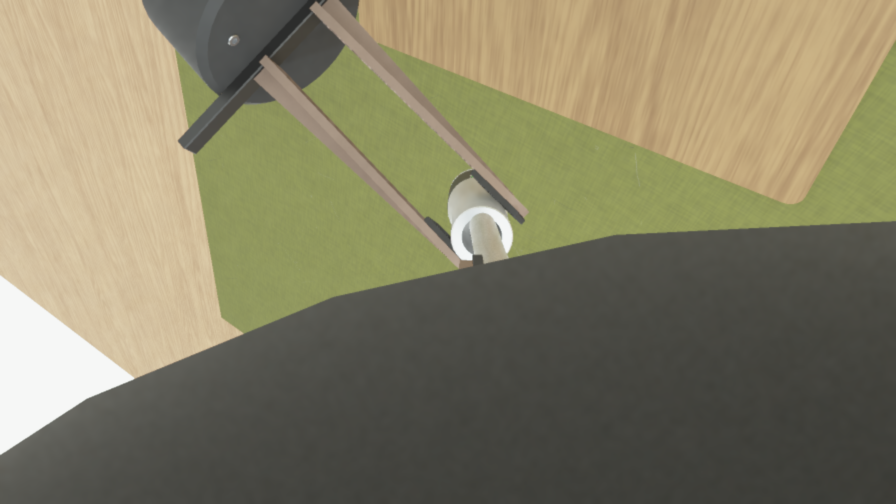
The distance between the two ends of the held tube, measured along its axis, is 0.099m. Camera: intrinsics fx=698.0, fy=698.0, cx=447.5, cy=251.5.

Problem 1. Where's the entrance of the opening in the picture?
(481, 236)
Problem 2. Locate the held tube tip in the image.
(482, 225)
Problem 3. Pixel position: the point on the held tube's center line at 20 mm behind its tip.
(486, 239)
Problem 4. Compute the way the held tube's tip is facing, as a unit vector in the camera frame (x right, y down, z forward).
[-0.01, -0.23, 0.97]
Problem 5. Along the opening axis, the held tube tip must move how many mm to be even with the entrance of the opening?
Hard to tell from nearly end-on: about 0 to 23 mm. A side view would help.
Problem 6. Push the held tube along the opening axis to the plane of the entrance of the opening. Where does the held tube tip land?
(481, 219)
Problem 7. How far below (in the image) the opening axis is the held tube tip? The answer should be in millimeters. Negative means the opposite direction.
-5.8
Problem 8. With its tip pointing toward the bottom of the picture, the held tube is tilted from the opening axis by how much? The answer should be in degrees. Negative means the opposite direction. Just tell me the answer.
0
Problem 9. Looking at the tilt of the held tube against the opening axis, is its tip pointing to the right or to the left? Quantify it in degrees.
1° left
